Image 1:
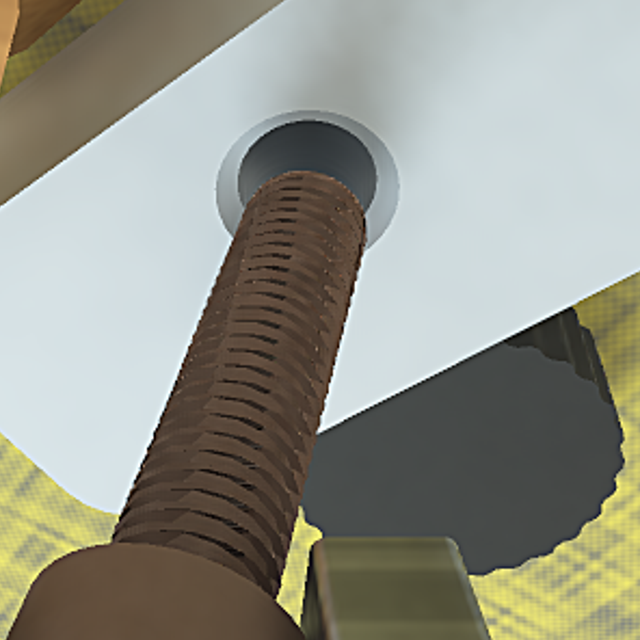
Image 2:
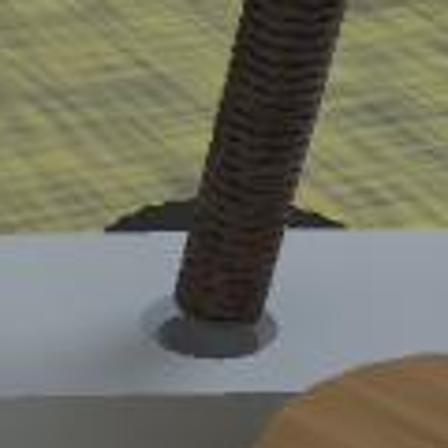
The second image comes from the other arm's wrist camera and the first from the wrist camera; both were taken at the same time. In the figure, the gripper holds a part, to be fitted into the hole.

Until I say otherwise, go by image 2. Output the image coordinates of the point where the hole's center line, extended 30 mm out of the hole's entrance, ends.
(226,108)
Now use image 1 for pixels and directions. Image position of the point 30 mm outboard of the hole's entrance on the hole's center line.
(305,395)
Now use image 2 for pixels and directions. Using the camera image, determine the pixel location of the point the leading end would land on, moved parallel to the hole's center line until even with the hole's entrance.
(216,318)
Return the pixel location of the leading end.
(217,305)
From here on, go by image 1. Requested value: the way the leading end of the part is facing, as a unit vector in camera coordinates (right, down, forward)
[0.27, -0.61, 0.75]
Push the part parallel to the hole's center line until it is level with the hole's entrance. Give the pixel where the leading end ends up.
(306,213)
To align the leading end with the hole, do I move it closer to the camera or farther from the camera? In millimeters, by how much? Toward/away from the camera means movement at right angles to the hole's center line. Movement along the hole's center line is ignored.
2.1 mm closer
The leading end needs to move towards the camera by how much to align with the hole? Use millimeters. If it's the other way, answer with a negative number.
2.1
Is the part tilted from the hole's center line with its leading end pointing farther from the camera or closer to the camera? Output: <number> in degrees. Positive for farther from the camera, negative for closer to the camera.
1
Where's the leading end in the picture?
(306,223)
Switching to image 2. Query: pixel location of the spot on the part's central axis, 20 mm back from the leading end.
(251,172)
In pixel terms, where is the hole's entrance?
(209,324)
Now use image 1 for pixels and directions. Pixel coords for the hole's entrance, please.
(306,193)
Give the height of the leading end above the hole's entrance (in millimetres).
1.9
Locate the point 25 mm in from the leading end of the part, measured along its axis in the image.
(254,382)
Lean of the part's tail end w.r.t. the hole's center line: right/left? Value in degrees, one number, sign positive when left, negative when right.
9
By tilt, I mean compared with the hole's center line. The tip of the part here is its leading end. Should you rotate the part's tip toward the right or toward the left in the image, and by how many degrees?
Toward the left, 9°
